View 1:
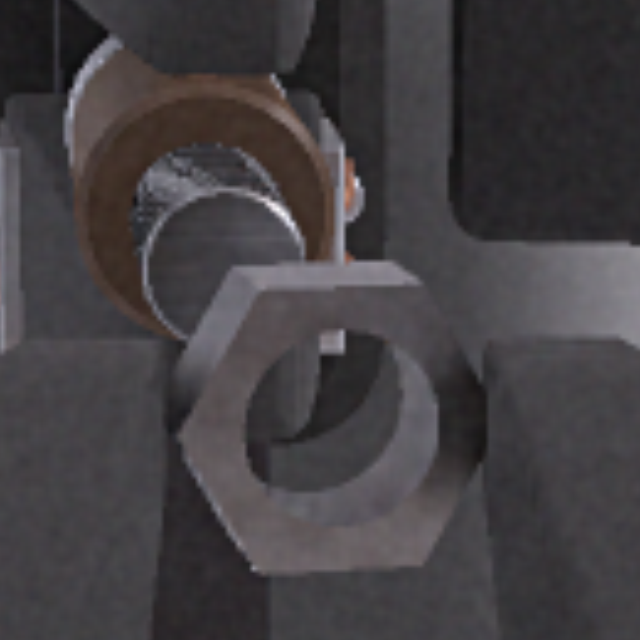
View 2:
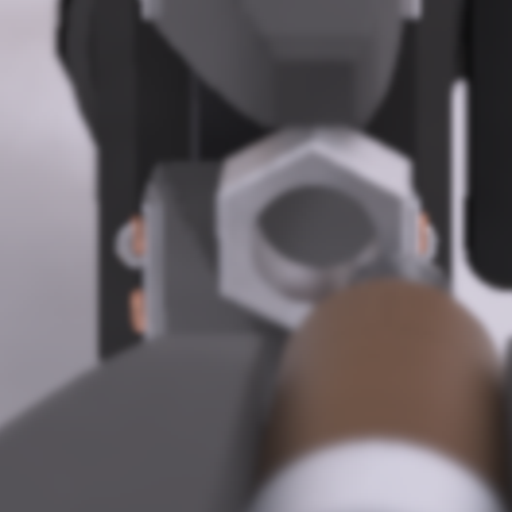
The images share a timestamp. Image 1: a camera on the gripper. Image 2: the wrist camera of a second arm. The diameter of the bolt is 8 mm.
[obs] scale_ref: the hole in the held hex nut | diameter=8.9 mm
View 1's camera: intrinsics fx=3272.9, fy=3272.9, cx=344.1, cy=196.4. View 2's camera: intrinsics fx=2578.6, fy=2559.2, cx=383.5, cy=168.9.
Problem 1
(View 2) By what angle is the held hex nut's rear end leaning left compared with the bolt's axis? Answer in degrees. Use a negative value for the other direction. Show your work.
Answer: Leading end at [314, 245]
10 mm back along its center line: [320, 195]
If it were straight, that would be at [321, 213]
The difference has a component of 0.7 px left
At about 13.95 px/mm, that's 0.7 / 13.95 = 0.1 mm
Its rear end leans asin(0.1 / 10) = 1° that way, so its leading end points right
Answer: +1

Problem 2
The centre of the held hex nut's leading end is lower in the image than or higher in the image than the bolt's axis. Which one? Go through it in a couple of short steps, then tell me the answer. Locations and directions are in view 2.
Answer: Leading end at [314, 245], bolt at [398, 307]
Gap along the axis ≈ 2.2 mm
Pushed straight on, it lands at [312, 252]
Its miss has a component of 54.4 px toward the top of the picture
Scale that way ≈ 14.33 px/mm
Offset = 54.4 / 14.33 = 3.8 mm
Answer: Higher

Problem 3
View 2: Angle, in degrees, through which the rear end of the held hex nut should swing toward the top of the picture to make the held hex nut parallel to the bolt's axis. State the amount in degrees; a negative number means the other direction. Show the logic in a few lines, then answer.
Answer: Leading end at [314, 245]
10 mm back along its center line: [320, 195]
If it were straight, that would be at [321, 213]
The difference has a component of 18.1 px toward the top of the picture
At about 13.53 px/mm, that's 18.1 / 13.53 = 1.3 mm
Its rear end leans asin(1.3 / 10) = 7° that way, so its leading end points toward the bottom of the picture
Answer: -7
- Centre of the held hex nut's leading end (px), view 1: [309, 399]
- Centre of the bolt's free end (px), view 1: [224, 269]
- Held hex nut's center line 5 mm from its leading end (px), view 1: [333, 421]
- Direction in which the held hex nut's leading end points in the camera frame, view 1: [-0.22, -0.14, 0.97]
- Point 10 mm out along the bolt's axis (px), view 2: [401, 272]
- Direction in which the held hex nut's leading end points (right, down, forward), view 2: [-0.02, 0.33, -0.94]
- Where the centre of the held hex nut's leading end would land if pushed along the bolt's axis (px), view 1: [306, 390]
